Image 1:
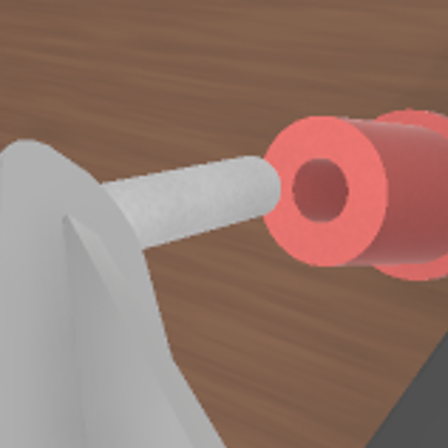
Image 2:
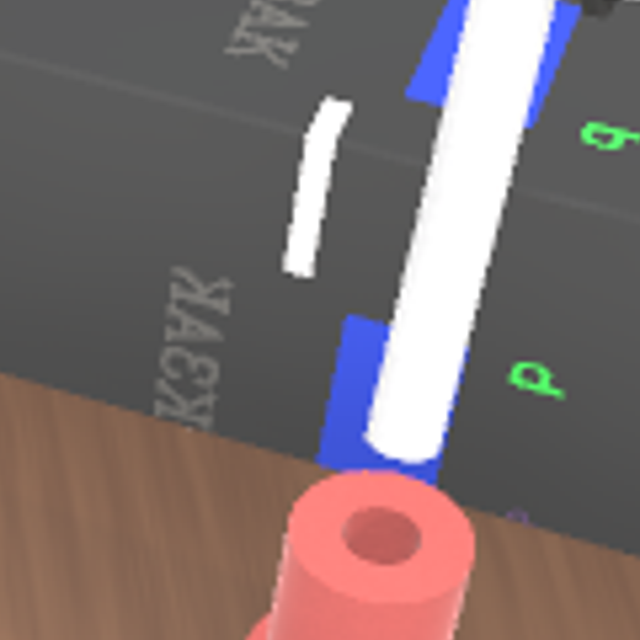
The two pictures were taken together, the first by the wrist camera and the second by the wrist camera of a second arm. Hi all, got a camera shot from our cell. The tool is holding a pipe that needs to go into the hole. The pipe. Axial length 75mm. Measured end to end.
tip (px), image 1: (252, 186)
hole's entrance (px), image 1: (319, 190)
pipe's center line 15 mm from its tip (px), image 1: (185, 202)
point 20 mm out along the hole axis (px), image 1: (208, 185)
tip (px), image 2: (402, 441)
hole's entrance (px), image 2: (381, 535)
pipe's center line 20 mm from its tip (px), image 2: (452, 242)
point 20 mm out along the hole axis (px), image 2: (418, 377)
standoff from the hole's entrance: 0.0124 m
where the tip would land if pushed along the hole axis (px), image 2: (380, 537)
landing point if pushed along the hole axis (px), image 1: (318, 189)
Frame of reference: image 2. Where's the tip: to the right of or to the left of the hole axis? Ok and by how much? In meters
left, 0.0001 m
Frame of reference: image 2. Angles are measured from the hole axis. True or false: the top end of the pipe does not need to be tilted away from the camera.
True
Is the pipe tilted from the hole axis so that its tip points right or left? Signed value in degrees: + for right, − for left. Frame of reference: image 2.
-1
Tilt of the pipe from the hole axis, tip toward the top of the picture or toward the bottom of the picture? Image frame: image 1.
up
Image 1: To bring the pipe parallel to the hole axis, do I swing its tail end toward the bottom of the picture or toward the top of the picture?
up
